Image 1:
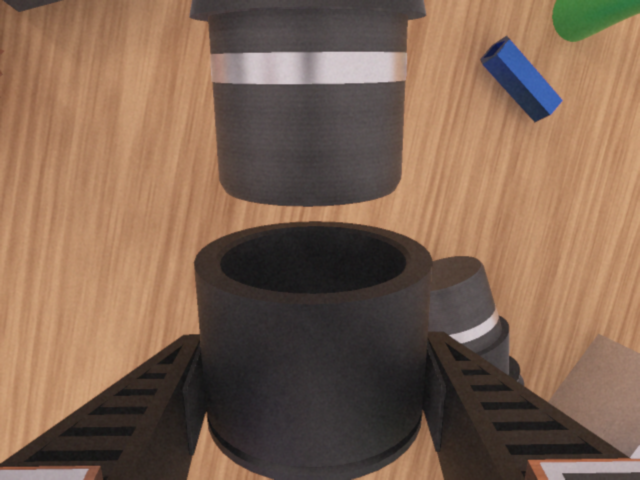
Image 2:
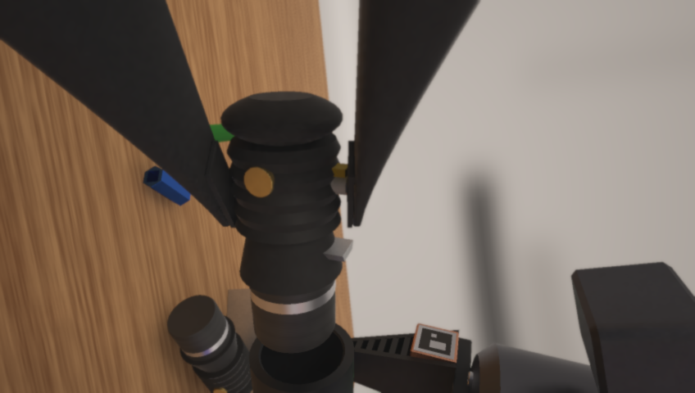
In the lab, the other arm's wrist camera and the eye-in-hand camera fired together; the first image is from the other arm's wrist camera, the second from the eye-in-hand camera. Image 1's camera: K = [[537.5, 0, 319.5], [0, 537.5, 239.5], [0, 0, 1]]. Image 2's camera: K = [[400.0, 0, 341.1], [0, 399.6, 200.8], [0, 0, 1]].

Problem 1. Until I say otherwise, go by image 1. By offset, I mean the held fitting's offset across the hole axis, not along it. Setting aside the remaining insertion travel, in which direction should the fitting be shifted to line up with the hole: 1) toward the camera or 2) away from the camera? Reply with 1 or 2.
1
